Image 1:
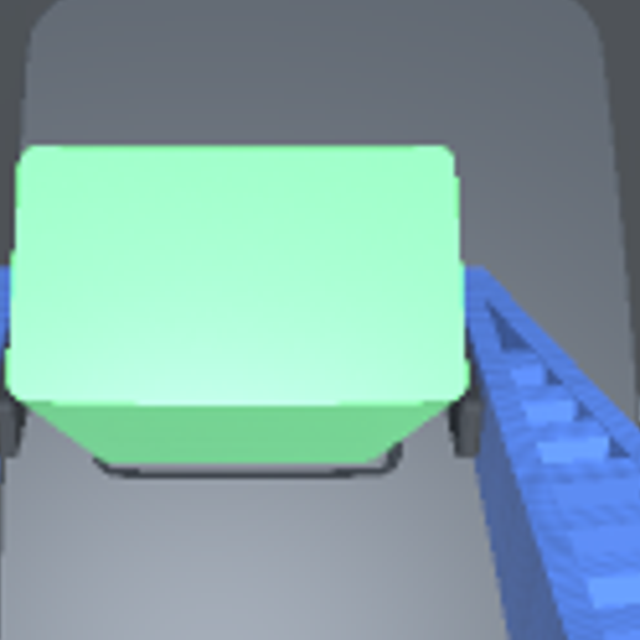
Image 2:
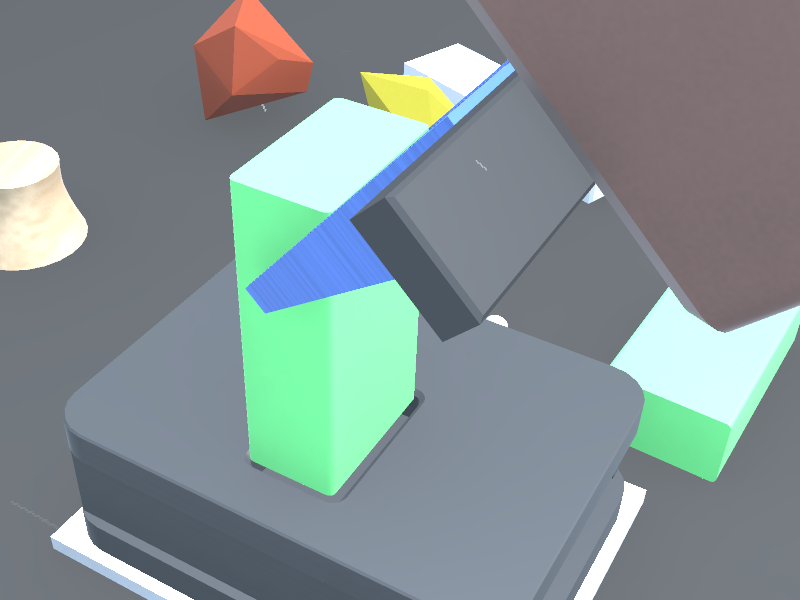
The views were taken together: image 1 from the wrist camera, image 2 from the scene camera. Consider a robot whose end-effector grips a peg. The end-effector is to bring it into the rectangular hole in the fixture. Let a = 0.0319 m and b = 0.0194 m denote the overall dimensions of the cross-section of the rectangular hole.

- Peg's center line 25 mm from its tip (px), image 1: (237, 349)
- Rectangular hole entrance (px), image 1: (247, 384)
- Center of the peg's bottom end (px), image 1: (237, 383)
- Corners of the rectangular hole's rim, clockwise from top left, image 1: (104, 298), (388, 297), (394, 467), (100, 467)
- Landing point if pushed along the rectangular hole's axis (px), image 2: (334, 430)
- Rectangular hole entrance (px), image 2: (337, 426)
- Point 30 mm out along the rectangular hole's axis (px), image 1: (249, 342)
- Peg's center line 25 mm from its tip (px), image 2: (334, 322)
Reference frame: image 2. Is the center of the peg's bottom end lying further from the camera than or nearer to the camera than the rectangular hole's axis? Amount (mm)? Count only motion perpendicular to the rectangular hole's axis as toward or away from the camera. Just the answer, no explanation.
1.0 mm nearer
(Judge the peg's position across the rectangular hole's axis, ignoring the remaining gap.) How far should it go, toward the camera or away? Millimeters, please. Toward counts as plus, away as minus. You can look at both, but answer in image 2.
-1.0 mm
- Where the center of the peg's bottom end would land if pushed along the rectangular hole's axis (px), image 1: (237, 384)
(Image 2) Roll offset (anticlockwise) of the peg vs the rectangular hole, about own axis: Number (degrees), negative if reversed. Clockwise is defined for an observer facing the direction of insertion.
0.0
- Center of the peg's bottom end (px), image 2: (334, 426)
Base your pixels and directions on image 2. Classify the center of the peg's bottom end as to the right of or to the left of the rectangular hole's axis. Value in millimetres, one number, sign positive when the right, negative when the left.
-0.5
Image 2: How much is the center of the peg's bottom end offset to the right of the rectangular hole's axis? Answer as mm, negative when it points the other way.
-0.5
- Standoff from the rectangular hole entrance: 1.2 mm
